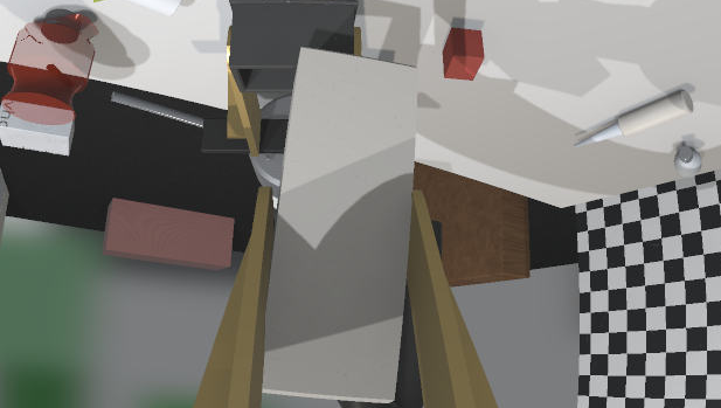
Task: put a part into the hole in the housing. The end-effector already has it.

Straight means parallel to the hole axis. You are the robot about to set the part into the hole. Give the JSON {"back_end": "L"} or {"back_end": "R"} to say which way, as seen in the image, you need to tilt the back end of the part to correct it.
{"back_end": "R"}

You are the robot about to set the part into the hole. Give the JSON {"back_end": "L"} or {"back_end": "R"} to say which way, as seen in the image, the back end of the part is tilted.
{"back_end": "L"}

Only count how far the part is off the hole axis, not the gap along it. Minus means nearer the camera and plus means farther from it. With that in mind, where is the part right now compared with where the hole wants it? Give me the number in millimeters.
-20.6 mm

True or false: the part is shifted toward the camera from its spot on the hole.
True

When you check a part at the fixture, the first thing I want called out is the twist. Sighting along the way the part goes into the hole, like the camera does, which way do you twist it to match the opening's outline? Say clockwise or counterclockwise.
counterclockwise

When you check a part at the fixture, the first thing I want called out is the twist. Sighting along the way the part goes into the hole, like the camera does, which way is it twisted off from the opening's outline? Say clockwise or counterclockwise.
clockwise

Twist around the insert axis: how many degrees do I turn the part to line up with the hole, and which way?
6°, counterclockwise

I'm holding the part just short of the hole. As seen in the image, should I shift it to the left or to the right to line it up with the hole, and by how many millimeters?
To the left, 21.3 mm

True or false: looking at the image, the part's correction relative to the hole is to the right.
False

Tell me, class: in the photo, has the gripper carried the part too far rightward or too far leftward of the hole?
It has carried it too far rightward.

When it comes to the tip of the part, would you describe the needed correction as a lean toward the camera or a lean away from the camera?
Toward

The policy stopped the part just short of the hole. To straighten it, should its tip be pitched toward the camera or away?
Its tip should be pitched toward the camera.

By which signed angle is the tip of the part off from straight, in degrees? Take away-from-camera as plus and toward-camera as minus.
+9°

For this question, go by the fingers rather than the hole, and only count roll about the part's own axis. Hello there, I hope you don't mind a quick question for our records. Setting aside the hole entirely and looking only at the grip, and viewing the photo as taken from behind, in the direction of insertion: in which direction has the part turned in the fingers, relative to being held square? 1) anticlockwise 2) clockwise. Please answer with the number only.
2
